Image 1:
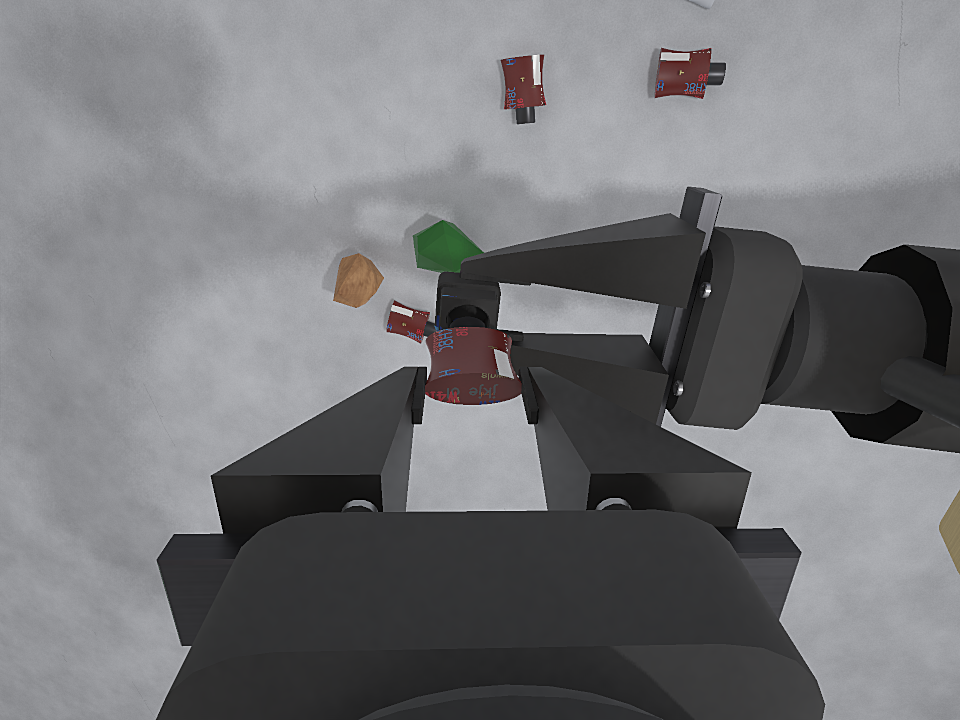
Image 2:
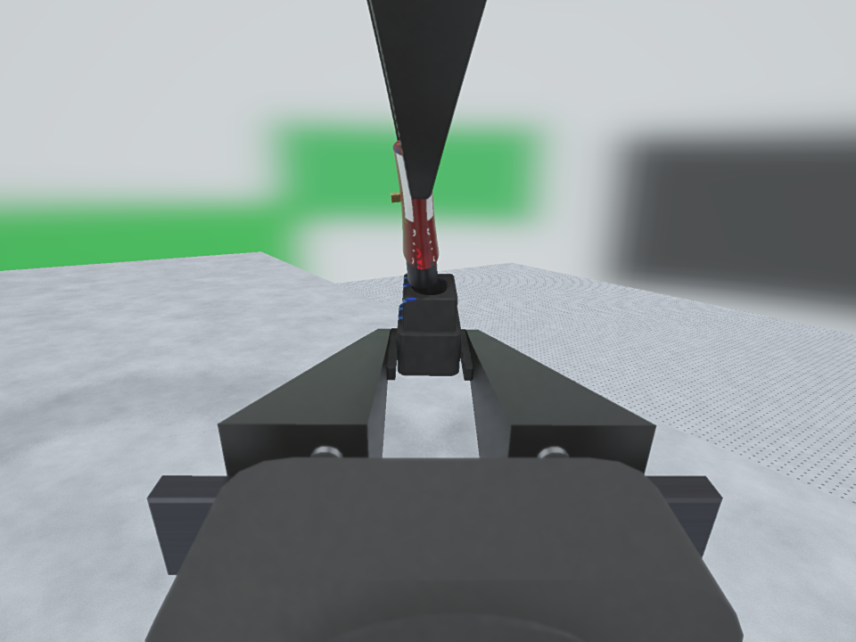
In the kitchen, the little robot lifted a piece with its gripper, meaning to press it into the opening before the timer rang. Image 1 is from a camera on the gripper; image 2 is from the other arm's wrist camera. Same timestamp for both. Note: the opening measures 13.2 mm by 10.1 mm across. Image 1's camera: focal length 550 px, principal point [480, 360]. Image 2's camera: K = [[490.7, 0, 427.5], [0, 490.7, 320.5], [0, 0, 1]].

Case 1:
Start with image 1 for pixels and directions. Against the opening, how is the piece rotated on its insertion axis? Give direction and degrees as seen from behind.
Anticlockwise 4.0°

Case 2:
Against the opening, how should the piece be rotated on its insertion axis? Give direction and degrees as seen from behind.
Clockwise 4.0°

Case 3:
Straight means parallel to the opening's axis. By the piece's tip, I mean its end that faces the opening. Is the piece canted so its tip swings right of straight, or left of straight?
Left

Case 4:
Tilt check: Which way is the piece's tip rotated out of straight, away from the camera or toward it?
The tip is rotated 5.2° toward the camera.

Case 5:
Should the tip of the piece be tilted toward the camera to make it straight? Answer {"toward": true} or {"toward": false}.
{"toward": false}

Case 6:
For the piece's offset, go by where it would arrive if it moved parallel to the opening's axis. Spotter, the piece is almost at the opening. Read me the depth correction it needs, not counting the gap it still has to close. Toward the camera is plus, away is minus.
+1.9 mm

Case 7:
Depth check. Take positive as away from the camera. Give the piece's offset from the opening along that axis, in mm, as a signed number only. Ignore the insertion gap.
+1.9
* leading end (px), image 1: [467, 328]
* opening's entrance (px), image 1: [467, 320]
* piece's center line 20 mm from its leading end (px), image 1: [470, 359]
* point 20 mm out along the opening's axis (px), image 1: [469, 345]
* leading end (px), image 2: [422, 279]
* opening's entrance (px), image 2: [429, 285]
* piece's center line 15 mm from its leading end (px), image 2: [419, 228]
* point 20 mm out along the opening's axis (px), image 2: [431, 214]
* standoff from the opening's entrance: 1.5 mm
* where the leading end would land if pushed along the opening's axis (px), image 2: [422, 284]
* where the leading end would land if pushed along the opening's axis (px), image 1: [467, 326]
